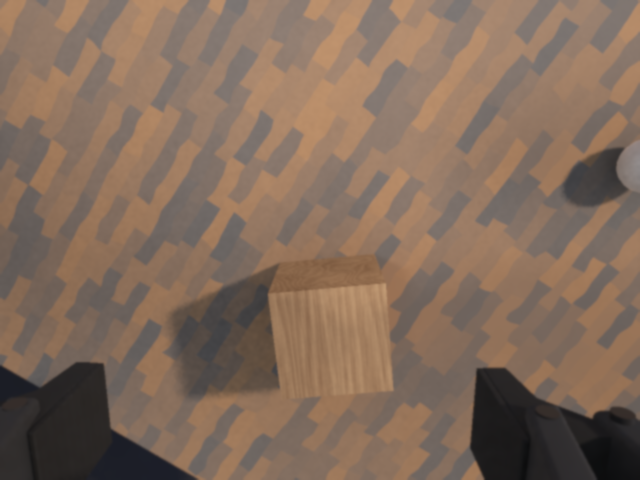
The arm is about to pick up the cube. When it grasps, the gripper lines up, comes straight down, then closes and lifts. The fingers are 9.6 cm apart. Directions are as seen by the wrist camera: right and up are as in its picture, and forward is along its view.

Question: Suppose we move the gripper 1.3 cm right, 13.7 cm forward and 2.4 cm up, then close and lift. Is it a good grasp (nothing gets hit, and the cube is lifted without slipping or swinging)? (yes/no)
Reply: yes

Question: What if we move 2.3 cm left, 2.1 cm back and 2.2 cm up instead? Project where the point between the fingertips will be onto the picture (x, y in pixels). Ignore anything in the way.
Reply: [176, 337]

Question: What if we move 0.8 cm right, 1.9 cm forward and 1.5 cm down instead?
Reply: [320, 433]

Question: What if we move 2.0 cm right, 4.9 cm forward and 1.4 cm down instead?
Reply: [351, 397]

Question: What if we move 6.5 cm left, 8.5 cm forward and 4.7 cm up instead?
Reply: [156, 233]
